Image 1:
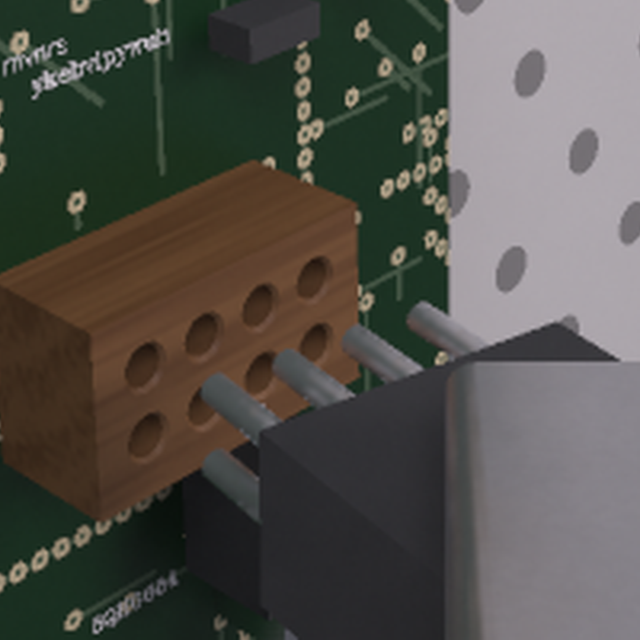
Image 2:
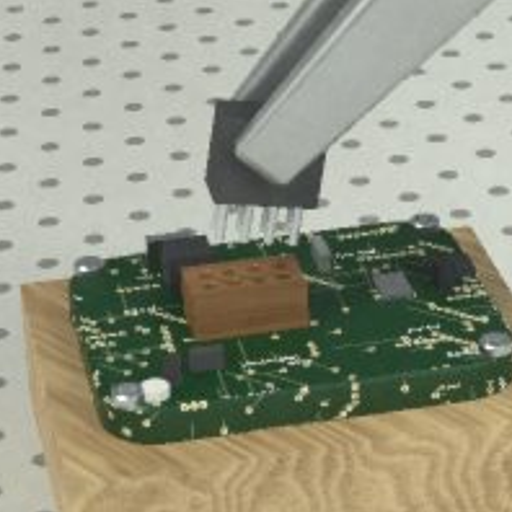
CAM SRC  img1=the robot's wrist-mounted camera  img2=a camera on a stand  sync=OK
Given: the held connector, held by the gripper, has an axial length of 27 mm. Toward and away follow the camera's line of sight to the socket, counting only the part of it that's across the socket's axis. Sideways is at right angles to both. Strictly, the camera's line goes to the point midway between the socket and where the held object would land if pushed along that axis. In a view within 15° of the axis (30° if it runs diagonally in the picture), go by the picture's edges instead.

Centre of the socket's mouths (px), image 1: [234, 357]
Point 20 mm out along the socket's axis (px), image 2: [239, 186]
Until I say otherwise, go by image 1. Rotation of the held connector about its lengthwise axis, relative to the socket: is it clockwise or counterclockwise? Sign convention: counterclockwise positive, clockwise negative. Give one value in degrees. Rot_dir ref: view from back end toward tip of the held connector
-1
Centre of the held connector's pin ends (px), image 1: [320, 388]
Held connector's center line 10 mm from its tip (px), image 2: [261, 191]
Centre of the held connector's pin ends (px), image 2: [254, 236]
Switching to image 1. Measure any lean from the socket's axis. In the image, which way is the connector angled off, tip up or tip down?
Tip up
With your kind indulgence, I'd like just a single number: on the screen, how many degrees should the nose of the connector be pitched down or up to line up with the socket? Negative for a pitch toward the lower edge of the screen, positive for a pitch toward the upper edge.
-7°
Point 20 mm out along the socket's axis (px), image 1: [468, 477]
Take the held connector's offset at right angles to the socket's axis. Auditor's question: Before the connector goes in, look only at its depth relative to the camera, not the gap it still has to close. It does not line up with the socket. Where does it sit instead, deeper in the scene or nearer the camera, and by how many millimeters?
Nearer the camera, 3 mm
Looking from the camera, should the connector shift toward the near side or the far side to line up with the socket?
Far side
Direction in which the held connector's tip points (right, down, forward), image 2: [-0.14, 0.93, 0.34]
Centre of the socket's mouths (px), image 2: [243, 275]
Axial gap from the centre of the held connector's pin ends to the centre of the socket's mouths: 10 mm
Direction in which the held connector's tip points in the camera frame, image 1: [-0.55, -0.25, 0.80]
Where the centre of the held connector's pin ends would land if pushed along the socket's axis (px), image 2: [256, 279]
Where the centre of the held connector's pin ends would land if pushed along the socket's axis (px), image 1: [209, 331]
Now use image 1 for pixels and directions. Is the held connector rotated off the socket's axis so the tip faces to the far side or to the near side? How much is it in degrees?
8 deg to the far side
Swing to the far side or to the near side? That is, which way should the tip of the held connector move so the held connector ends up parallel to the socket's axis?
Near side
